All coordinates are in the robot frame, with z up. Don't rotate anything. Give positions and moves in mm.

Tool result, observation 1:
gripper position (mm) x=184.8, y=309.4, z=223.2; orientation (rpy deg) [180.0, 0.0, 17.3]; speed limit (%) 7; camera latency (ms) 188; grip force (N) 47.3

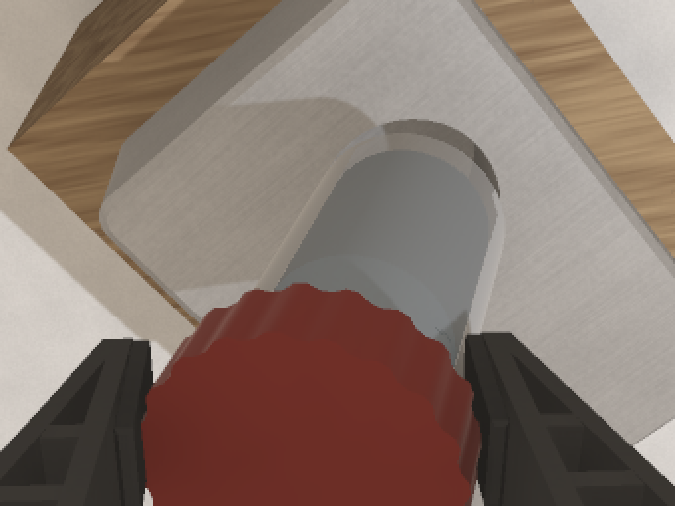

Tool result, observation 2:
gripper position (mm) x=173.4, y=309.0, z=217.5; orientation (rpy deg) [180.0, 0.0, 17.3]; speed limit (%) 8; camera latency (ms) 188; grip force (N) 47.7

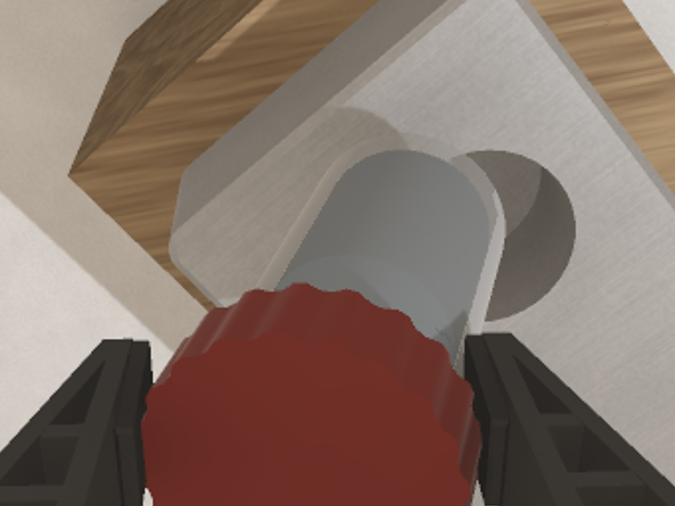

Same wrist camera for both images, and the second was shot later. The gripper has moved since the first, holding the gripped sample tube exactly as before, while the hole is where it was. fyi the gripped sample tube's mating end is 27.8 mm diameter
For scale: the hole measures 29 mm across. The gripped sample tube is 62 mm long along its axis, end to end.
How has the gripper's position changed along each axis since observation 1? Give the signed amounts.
x=-11.4, y=-0.4, z=-5.7

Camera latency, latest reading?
188 ms

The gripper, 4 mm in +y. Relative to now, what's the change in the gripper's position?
x=0.0, y=4.0, z=0.0
